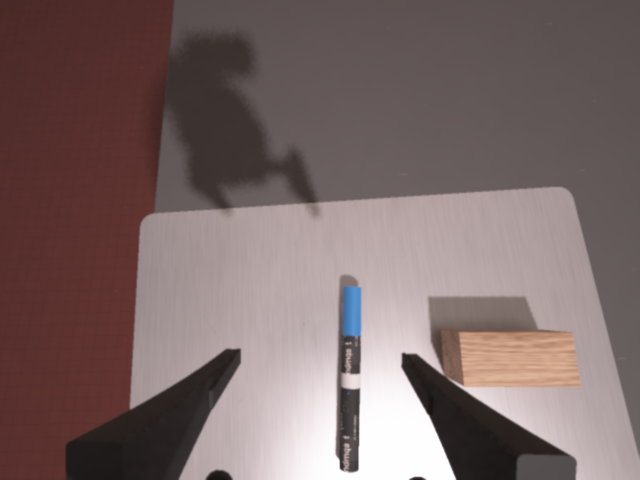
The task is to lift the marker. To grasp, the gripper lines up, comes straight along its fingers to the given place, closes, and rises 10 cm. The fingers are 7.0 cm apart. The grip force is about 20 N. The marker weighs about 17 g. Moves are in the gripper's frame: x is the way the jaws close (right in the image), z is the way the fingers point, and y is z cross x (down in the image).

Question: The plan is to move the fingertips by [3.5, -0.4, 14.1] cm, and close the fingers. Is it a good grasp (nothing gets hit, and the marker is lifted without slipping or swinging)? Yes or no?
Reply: Yes

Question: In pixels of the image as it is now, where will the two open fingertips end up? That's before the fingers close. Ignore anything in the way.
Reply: [322, 286] and [401, 288]

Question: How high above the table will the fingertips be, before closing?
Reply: 0.6 cm

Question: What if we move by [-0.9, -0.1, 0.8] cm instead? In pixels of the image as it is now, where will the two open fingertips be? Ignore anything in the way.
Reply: [225, 345] and [376, 349]

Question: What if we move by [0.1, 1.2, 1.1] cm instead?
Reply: [248, 371] and [395, 375]

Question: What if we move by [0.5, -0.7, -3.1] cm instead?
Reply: [232, 372] and [439, 377]

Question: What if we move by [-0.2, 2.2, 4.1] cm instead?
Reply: [255, 363] and [378, 366]

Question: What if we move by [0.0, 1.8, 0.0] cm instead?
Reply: [240, 395] and [399, 399]

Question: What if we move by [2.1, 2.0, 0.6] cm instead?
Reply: [288, 393] and [441, 397]
